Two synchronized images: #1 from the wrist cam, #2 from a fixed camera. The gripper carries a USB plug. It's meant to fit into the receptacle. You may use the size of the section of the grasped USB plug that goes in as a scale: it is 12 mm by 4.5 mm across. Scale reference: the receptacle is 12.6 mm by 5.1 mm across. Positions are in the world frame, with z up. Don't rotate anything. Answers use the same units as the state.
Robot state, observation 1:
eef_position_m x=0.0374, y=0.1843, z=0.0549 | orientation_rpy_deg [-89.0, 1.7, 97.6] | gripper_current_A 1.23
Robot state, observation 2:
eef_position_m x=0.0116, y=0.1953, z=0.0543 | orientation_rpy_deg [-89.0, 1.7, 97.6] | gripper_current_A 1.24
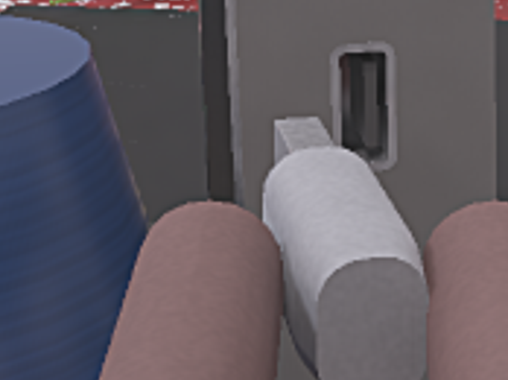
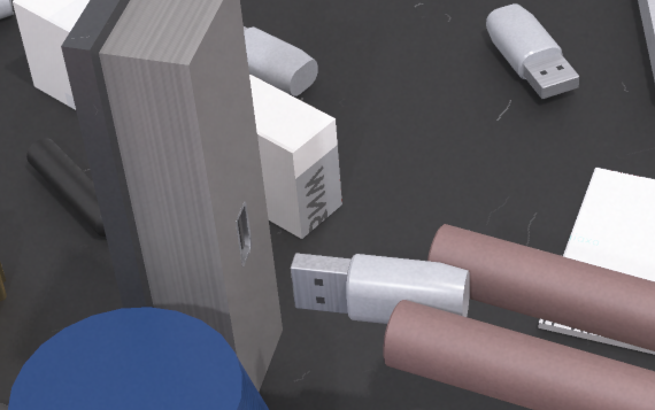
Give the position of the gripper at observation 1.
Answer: x=0.0374, y=0.1843, z=0.0549

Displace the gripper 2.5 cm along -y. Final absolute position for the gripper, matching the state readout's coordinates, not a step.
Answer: x=0.0116, y=0.1703, z=0.0543
